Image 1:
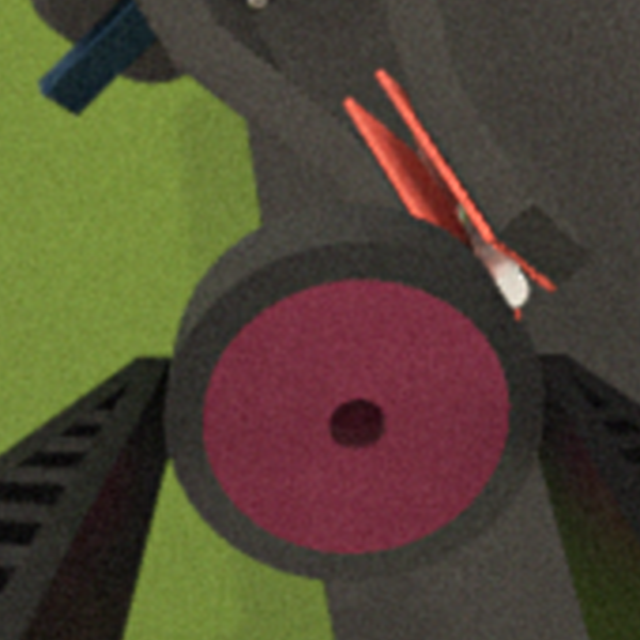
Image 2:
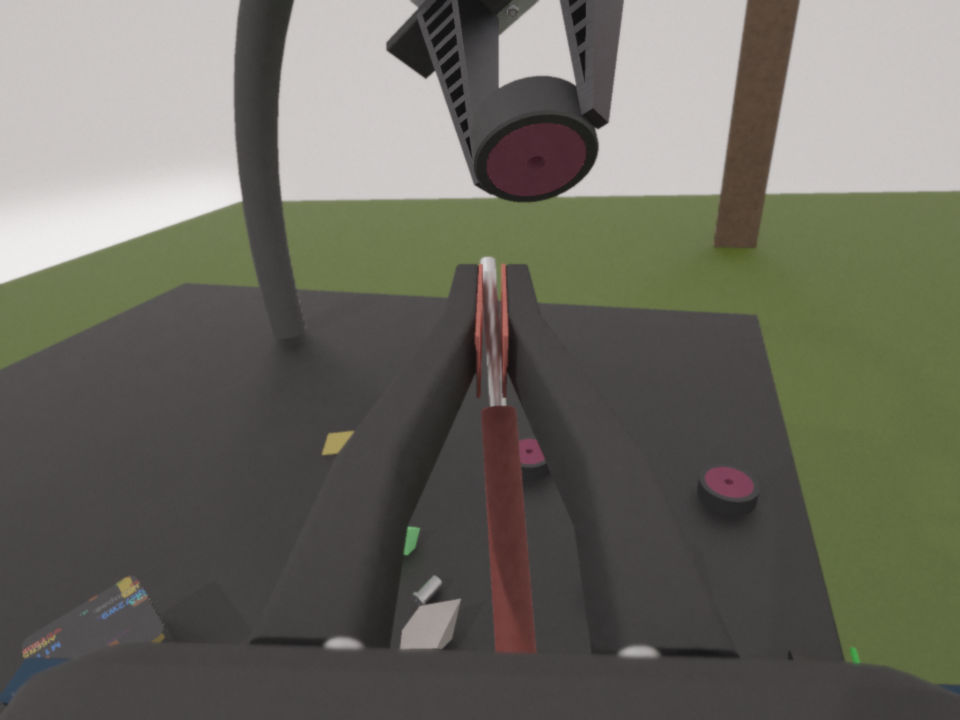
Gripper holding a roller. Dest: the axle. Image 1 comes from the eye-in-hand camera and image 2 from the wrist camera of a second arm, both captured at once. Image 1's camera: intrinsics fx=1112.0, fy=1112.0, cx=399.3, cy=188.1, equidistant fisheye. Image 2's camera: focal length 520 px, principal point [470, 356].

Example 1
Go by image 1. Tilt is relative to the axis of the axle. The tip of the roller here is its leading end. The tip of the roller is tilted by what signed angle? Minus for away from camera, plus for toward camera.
+2°
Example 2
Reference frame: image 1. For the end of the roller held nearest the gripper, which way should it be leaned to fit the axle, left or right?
left
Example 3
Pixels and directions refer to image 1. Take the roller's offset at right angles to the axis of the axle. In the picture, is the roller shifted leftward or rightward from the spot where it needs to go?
It's shifted leftward.
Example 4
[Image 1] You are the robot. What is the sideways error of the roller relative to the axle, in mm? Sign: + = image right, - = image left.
-22.7 mm
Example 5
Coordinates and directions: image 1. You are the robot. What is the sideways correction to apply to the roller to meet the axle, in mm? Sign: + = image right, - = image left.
+22.7 mm
